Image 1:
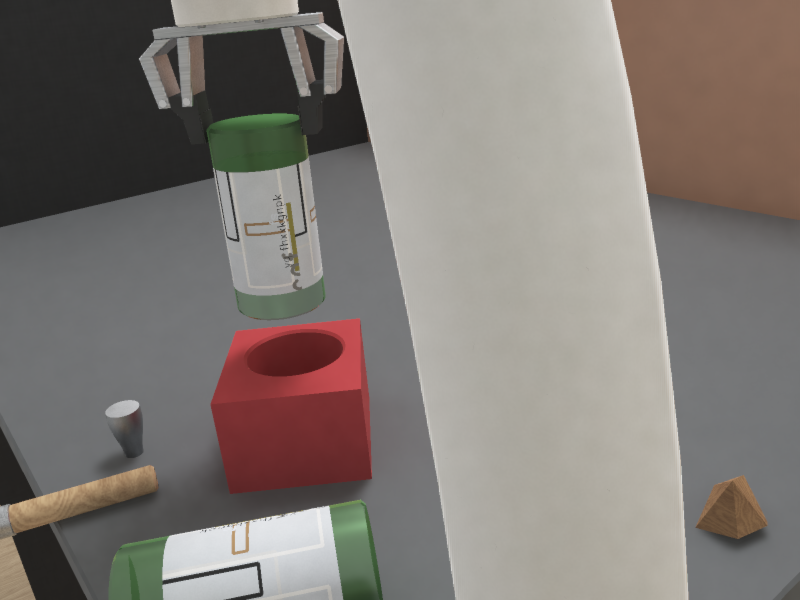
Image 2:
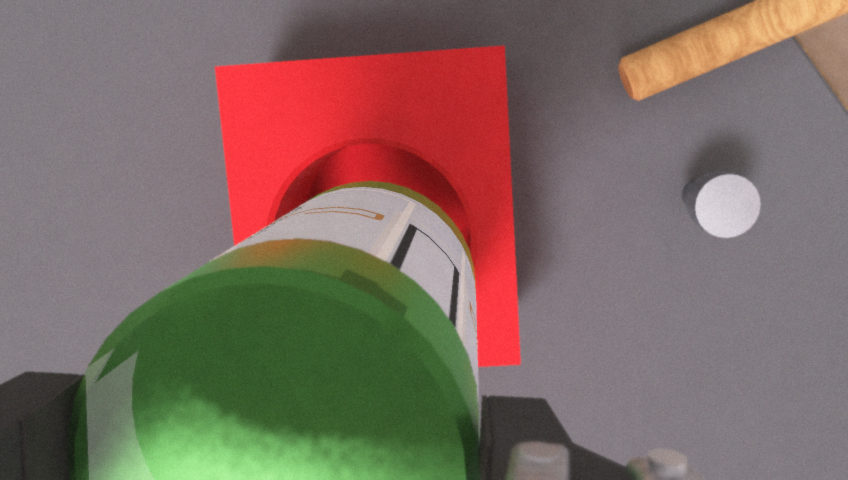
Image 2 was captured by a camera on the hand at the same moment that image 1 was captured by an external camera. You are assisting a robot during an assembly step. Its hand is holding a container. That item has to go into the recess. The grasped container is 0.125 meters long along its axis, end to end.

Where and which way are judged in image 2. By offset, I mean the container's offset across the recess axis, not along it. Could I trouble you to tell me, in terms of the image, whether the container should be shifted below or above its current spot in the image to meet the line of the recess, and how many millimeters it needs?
Above, 4.9 mm
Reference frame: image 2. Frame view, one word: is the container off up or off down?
down
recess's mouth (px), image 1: x=294, y=351
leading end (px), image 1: x=282, y=302
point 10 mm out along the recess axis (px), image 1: x=292, y=338
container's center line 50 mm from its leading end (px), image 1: x=272, y=234
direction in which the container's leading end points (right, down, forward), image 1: [0.07, 0.92, 0.39]
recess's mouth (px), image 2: x=370, y=245
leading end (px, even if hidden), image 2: x=372, y=283
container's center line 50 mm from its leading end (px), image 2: x=346, y=330
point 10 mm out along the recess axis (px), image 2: x=367, y=250
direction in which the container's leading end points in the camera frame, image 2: [0.06, -0.17, 0.98]
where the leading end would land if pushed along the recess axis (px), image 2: x=383, y=259
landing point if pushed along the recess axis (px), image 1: x=289, y=348
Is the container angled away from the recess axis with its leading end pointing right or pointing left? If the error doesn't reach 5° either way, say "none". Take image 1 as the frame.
none
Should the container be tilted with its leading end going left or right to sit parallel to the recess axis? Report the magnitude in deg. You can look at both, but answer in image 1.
right, 0.7°
